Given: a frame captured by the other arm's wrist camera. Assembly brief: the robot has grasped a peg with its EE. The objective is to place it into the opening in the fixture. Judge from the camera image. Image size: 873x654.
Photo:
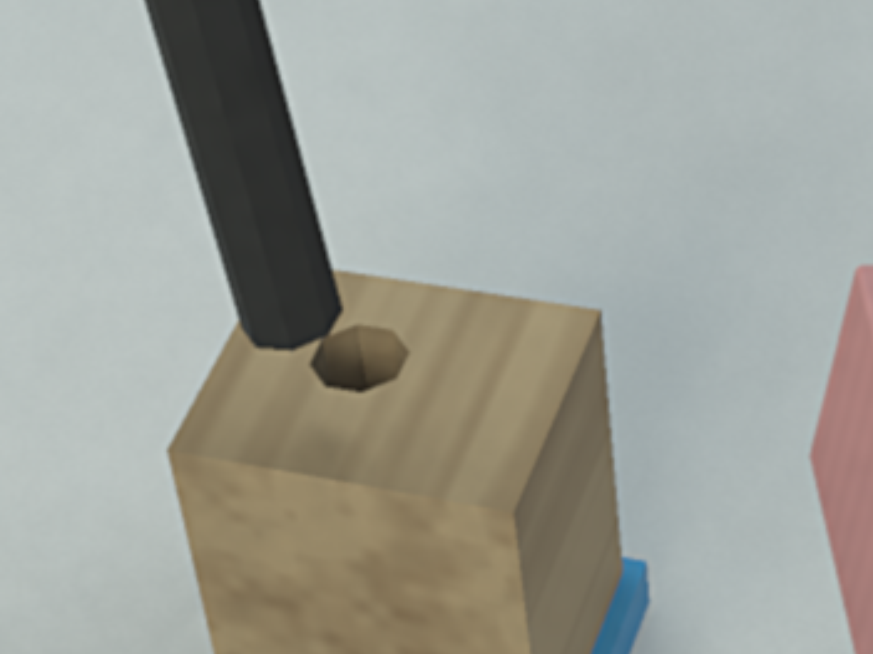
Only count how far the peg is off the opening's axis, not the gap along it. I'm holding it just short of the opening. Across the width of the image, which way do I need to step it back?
To the right.
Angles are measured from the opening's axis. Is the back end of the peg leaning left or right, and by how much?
Left, 5°
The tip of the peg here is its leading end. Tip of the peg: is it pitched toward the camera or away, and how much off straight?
Toward, 6°
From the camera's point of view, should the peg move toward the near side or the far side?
Toward the far side.
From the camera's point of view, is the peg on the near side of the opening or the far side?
The near side.
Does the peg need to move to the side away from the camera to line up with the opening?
Yes
